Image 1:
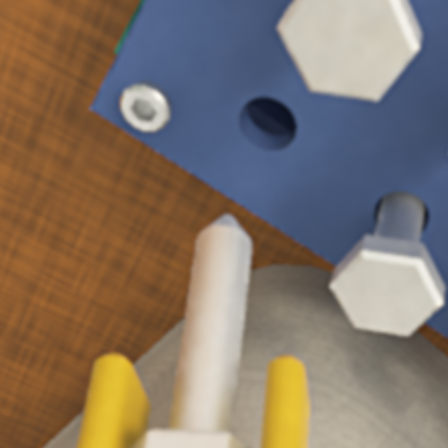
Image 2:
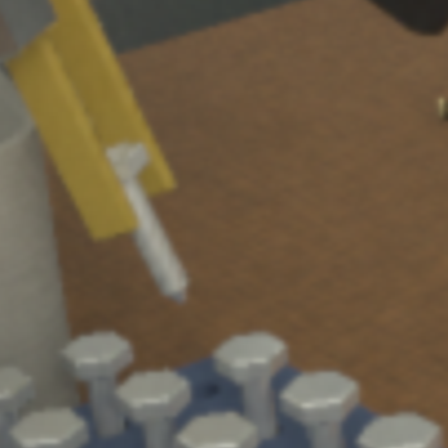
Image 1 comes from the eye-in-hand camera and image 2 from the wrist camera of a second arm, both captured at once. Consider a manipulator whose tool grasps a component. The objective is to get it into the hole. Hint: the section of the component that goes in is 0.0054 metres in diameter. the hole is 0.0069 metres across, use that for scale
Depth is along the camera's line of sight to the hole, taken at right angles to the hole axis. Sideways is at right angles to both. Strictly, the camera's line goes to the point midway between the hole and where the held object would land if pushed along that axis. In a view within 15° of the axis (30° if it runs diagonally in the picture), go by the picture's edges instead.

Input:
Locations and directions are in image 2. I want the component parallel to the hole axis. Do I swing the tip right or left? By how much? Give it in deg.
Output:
17 degrees left
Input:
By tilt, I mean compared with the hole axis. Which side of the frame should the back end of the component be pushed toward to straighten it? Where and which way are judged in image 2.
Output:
Right
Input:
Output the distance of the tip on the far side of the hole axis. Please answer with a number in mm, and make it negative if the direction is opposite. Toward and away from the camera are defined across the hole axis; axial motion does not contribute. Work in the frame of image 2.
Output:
0.5
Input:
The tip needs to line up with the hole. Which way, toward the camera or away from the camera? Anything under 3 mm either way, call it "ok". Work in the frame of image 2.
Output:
ok
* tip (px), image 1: (227, 218)
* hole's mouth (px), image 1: (267, 124)
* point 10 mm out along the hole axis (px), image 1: (247, 168)
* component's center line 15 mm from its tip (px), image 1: (211, 344)
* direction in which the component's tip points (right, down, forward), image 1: [0.01, -0.84, 0.54]
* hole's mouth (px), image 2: (202, 391)
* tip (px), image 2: (182, 301)
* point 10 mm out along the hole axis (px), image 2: (193, 342)
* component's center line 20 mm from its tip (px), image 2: (134, 206)
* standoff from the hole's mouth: 18.3 mm
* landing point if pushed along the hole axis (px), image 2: (197, 391)
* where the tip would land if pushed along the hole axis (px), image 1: (268, 131)
